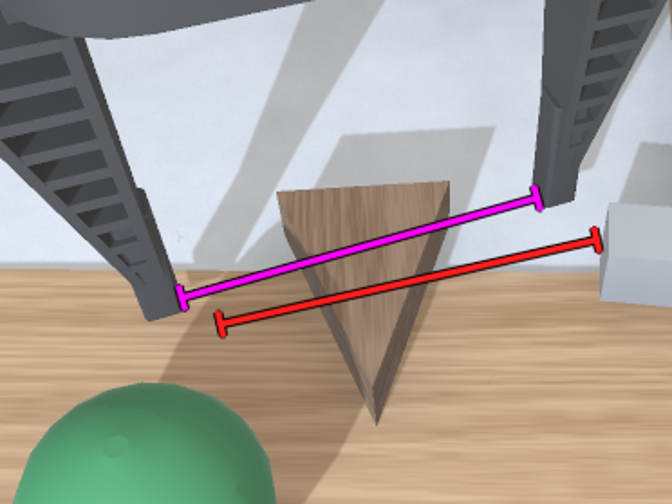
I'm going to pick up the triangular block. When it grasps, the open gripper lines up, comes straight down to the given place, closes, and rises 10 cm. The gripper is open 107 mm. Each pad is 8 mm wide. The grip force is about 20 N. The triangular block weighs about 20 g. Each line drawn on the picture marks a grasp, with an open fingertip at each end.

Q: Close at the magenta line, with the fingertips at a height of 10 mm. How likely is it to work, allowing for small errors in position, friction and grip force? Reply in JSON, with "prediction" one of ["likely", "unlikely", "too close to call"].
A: {"prediction": "likely"}
